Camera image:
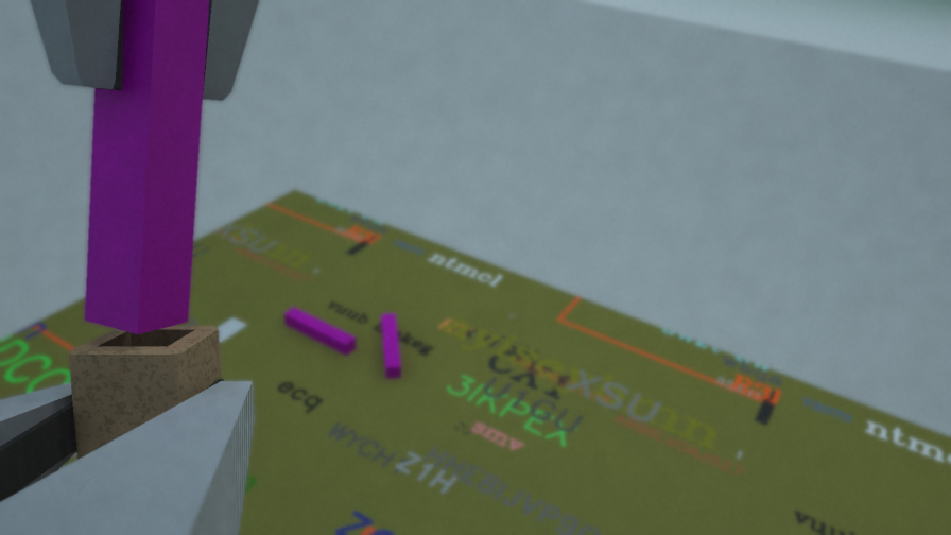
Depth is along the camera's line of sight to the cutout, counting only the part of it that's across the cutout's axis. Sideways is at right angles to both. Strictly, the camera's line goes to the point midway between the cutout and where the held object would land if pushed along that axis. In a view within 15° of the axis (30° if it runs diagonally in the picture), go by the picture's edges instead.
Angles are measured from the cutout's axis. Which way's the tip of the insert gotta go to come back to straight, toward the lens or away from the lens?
Toward
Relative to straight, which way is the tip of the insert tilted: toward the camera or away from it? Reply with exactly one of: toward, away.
away
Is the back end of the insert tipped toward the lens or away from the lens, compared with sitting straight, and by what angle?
Toward the lens, 4°
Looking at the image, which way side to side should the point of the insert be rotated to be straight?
Right
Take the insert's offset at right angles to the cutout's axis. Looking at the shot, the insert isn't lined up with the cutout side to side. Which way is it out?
Left
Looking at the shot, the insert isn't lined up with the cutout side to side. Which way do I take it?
Right
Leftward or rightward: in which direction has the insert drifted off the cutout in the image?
Leftward
